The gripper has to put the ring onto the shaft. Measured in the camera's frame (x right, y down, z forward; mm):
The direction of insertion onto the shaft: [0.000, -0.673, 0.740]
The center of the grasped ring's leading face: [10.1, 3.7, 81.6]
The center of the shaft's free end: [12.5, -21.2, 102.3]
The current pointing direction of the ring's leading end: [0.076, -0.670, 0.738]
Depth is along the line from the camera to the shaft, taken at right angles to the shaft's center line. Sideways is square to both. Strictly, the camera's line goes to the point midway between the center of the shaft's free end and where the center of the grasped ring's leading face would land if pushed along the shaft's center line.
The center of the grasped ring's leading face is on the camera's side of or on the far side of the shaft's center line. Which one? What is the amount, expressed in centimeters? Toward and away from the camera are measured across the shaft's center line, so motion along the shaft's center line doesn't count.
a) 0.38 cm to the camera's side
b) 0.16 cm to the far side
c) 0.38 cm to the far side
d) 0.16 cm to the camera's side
c
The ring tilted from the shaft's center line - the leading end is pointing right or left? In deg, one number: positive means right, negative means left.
4
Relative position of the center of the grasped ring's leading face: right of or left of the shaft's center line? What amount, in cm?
Left, 0.32 cm
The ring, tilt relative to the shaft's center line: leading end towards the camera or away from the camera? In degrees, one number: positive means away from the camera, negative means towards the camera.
1
